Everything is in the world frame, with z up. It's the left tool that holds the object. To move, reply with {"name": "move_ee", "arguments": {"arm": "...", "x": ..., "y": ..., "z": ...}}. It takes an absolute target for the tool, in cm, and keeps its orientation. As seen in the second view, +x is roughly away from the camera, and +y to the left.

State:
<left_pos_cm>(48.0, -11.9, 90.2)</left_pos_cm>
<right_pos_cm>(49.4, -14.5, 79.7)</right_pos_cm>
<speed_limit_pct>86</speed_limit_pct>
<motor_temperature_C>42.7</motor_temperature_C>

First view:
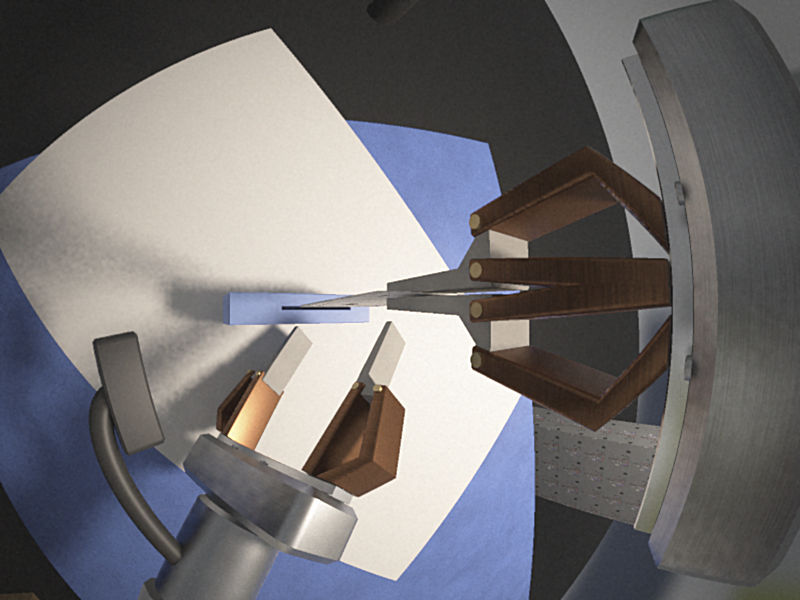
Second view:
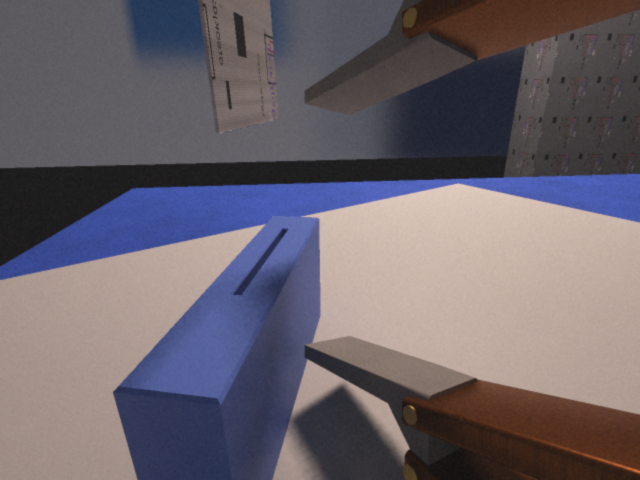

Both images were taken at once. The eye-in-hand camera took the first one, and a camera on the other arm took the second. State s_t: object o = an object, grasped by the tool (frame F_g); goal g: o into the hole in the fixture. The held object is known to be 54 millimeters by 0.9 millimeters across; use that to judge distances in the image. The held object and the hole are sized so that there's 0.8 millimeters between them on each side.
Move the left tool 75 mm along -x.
{"name": "move_ee", "arguments": {"arm": "left", "x": 40.5, "y": -11.9, "z": 90.2}}
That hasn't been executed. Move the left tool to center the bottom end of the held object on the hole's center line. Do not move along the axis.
{"name": "move_ee", "arguments": {"arm": "left", "x": 48.1, "y": -11.9, "z": 90.2}}
